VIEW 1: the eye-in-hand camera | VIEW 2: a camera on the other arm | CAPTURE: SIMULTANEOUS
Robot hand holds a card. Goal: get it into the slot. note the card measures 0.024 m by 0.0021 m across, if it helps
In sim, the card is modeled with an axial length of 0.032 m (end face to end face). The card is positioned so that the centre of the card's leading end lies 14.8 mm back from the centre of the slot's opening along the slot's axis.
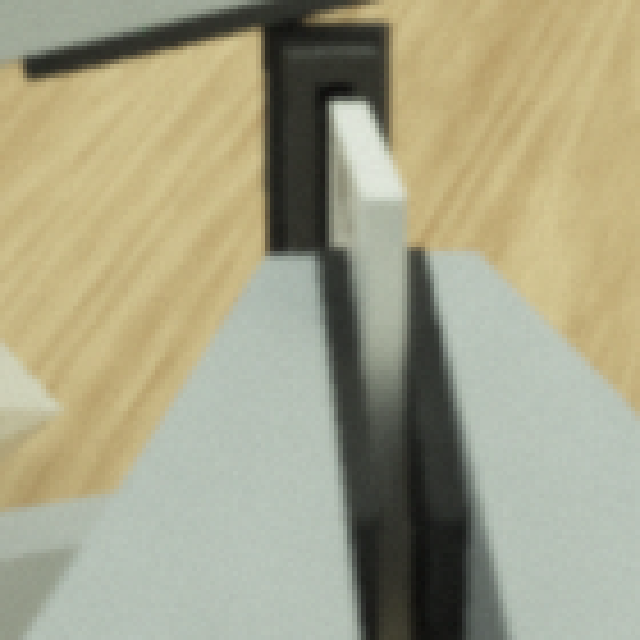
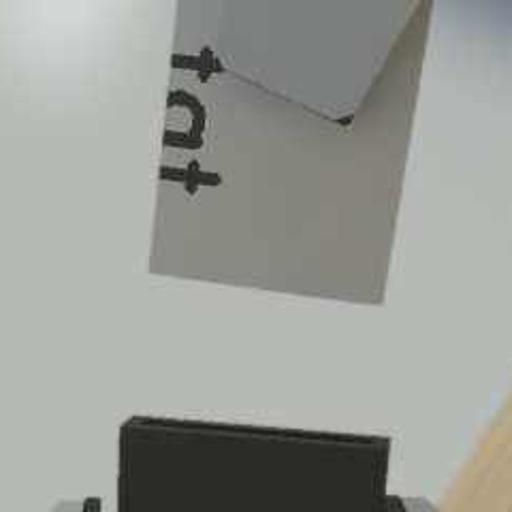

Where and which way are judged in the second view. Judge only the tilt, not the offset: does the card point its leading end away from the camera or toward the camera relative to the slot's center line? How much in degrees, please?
0.1° away
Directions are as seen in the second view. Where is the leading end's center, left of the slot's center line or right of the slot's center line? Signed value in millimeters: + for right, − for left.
0.0
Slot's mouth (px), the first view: [338, 266]
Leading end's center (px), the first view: [349, 298]
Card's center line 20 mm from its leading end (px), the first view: [370, 380]
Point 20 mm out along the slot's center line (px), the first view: [352, 311]
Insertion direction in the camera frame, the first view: [-0.01, -0.13, 0.99]
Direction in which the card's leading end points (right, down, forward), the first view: [-0.01, -0.21, 0.98]
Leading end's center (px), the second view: [264, 289]
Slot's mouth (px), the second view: [255, 431]
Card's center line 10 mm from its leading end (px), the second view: [278, 187]
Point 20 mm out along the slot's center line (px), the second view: [268, 236]
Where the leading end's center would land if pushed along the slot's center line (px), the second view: [255, 431]
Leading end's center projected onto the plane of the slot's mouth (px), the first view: [339, 266]
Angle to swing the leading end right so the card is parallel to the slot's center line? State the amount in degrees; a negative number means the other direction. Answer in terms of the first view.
0.5
